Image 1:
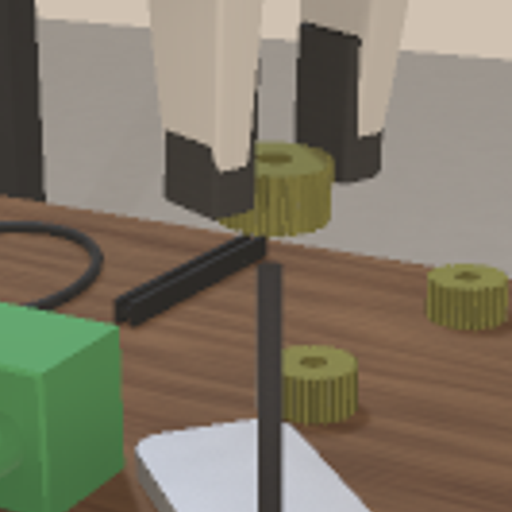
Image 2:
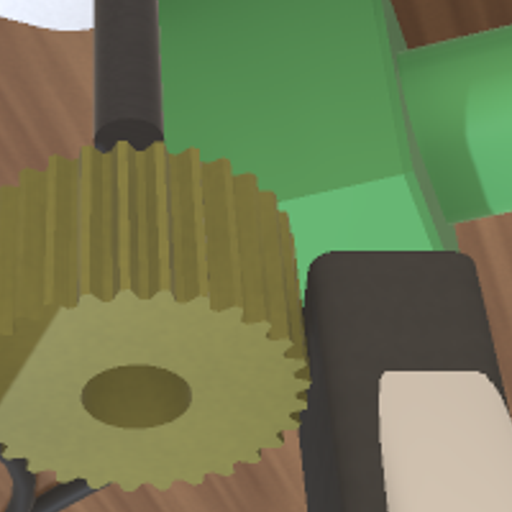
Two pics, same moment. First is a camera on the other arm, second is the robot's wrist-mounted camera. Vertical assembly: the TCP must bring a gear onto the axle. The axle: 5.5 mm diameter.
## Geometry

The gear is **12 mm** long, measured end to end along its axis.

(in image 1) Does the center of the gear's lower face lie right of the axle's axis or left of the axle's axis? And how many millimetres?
0 mm

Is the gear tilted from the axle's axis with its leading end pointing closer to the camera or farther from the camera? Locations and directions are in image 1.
farther

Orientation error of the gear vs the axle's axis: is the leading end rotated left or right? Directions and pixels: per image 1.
left

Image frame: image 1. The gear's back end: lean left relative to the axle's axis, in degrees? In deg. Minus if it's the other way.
-2
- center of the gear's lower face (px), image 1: x=272, y=217
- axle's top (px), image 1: x=269, y=266
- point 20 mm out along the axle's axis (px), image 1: x=269, y=170
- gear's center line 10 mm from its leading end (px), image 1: x=274, y=169
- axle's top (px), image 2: x=129, y=141
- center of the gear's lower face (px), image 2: x=132, y=249
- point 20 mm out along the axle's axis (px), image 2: x=135, y=373
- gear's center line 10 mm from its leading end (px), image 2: x=135, y=368
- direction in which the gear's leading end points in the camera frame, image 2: [0.00, -0.64, 0.77]
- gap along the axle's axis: 10 mm
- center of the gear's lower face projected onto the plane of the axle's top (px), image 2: x=130, y=135
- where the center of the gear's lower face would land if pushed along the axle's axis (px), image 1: x=272, y=267

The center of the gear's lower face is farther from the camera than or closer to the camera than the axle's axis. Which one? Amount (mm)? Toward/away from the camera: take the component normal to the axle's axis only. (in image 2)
closer, 1 mm

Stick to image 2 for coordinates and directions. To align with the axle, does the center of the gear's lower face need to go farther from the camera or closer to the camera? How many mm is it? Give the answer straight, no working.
farther, 1 mm
